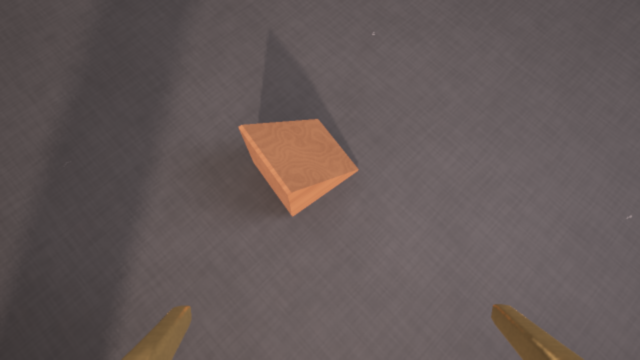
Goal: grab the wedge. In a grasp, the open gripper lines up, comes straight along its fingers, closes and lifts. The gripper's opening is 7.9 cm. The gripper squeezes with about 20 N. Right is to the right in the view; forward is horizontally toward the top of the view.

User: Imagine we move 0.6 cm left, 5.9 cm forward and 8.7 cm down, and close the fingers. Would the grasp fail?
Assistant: Yes.

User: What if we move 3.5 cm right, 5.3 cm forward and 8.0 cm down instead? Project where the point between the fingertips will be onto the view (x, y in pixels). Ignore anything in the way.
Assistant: [391, 197]

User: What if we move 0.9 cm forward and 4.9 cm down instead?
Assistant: [331, 281]

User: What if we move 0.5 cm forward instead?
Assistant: [343, 292]

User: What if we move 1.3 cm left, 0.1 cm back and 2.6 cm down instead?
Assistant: [298, 309]

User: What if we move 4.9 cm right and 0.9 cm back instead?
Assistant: [534, 348]

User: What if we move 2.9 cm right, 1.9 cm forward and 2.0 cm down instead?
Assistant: [422, 247]
